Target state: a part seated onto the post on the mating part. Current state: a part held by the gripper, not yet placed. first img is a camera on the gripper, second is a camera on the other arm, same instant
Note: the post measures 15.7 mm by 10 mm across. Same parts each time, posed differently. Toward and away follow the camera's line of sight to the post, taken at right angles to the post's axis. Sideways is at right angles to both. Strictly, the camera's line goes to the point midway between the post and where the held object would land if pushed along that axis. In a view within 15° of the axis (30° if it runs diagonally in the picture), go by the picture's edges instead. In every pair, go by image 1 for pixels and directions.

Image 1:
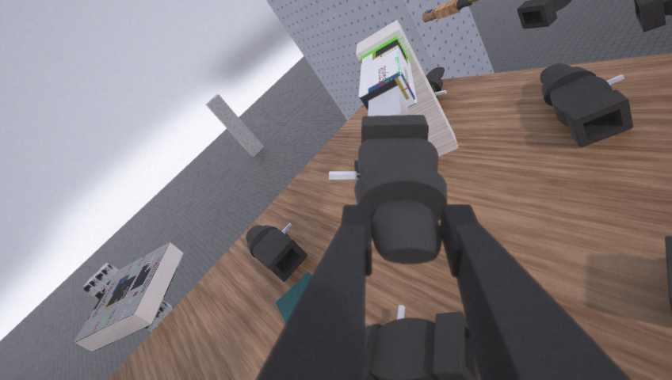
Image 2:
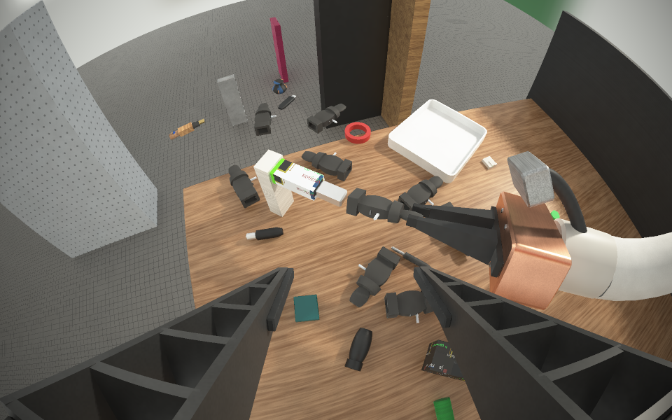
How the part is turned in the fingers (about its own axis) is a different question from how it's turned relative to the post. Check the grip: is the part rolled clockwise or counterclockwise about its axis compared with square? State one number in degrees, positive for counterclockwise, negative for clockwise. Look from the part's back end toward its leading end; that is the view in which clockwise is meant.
0
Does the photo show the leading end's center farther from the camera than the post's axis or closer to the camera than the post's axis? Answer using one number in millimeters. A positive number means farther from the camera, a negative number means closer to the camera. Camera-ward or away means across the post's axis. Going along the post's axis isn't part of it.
-1
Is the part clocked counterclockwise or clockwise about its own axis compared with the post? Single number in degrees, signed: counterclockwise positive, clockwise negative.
-29
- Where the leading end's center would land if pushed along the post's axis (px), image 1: [392, 128]
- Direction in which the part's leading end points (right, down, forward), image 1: [0.07, -0.51, 0.85]

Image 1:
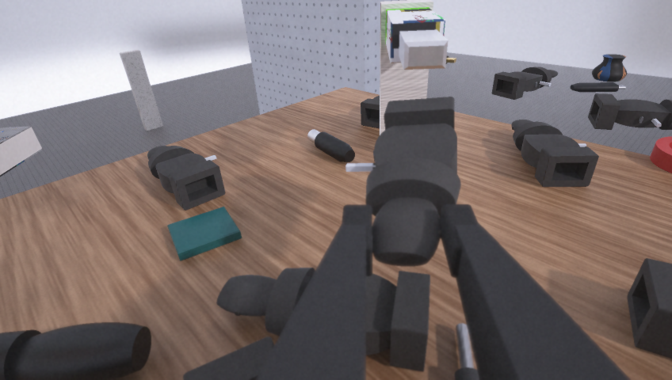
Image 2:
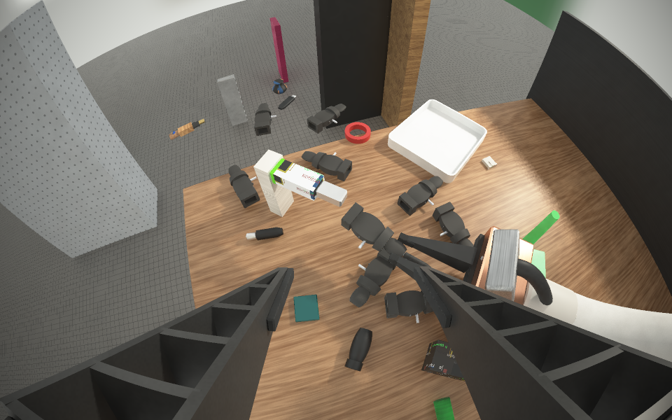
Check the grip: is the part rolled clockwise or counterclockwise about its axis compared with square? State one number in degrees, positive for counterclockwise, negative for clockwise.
7
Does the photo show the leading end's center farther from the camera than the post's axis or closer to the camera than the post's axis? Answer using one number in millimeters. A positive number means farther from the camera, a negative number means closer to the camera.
21
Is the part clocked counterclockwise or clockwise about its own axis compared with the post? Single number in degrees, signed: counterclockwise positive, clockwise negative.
7
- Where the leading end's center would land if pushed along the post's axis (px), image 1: [419, 117]
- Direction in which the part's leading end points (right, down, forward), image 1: [0.24, -0.60, 0.76]

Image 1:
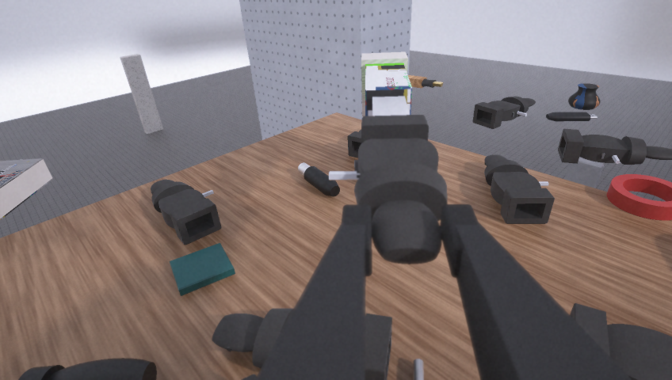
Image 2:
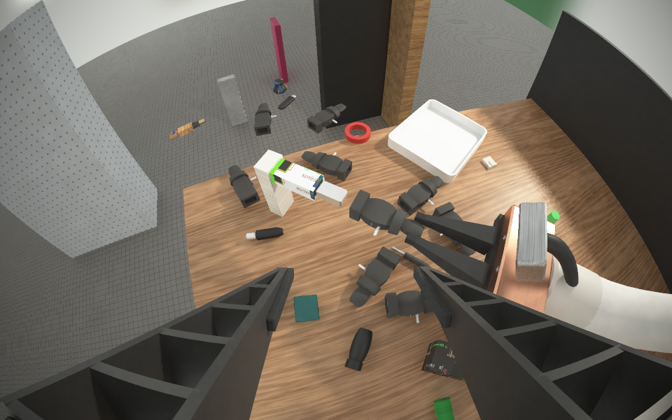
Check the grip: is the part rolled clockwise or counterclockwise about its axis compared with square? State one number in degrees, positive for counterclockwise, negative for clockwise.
0
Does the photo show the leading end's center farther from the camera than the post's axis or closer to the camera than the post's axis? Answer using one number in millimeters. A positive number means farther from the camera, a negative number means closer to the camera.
0
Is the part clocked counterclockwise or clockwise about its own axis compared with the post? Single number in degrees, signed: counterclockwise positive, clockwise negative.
0
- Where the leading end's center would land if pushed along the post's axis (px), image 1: [391, 127]
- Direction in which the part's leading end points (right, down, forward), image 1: [0.07, -0.51, 0.85]

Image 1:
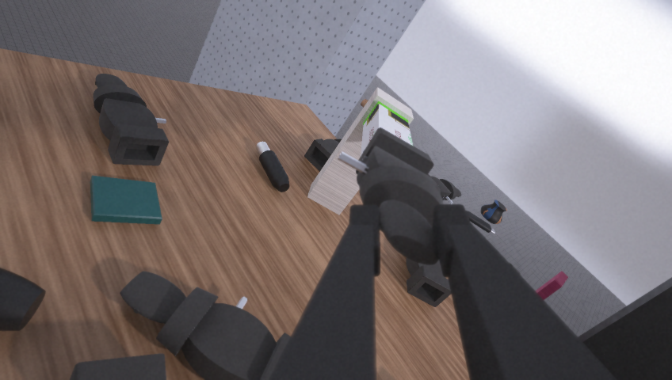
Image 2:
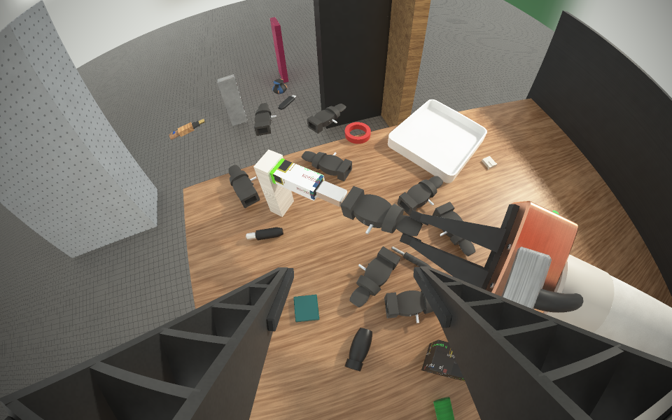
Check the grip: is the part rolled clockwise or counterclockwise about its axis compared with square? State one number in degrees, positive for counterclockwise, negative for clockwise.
-31
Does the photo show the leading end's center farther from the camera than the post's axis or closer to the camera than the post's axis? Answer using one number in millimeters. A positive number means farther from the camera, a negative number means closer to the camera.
-16
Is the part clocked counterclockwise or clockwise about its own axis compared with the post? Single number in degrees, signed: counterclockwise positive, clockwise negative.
3
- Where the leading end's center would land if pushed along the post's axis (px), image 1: [391, 152]
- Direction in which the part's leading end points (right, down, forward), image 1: [0.07, -0.37, 0.93]

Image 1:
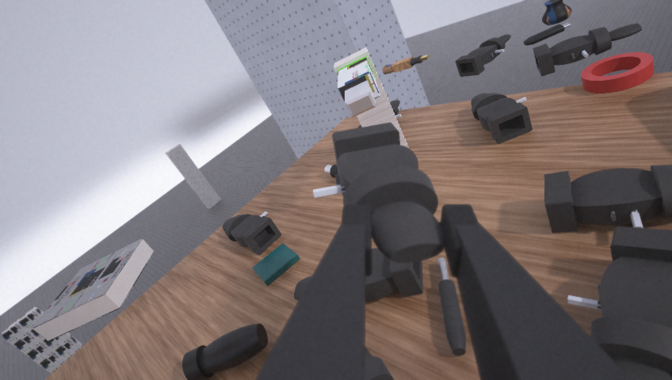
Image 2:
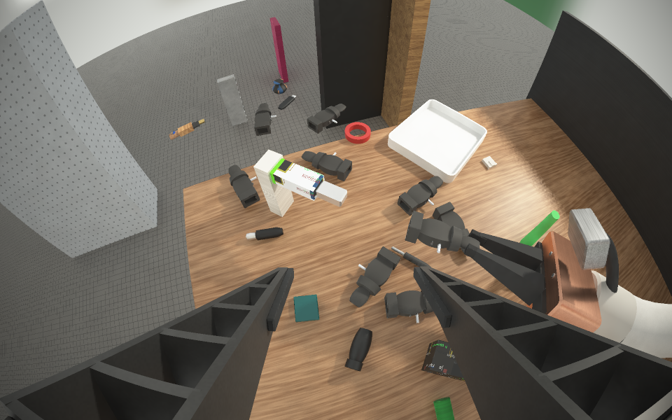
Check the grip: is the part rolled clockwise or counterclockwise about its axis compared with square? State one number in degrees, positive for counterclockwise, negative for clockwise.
6
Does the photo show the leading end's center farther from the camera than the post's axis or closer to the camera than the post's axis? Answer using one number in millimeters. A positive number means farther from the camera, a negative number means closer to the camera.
-3
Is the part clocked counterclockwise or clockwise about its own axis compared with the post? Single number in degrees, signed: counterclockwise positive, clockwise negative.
-17
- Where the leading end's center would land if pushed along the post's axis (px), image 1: [358, 101]
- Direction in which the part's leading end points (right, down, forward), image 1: [-0.10, -0.44, 0.89]
